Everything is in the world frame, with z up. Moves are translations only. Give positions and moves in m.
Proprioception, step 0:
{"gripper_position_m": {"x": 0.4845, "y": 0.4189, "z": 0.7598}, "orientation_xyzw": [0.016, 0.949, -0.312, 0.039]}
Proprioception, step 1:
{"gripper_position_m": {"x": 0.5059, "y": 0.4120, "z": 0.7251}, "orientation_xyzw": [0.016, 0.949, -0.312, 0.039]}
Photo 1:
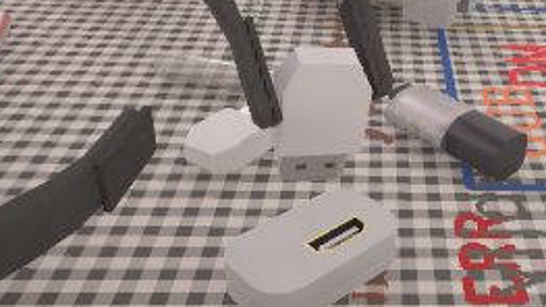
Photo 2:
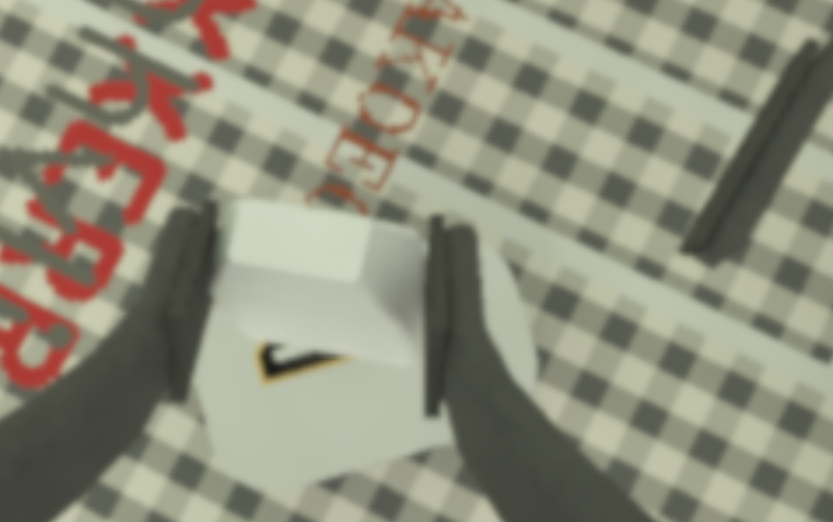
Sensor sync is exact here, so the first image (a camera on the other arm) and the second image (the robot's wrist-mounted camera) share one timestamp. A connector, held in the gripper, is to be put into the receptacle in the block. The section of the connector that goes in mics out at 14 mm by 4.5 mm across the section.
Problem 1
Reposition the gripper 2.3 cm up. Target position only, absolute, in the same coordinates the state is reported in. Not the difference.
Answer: {"x": 0.5059, "y": 0.4120, "z": 0.7481}
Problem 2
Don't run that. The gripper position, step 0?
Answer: {"x": 0.4845, "y": 0.4189, "z": 0.7598}
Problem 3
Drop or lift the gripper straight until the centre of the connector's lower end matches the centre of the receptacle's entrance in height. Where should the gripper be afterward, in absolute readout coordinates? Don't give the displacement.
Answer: {"x": 0.5059, "y": 0.4120, "z": 0.7065}
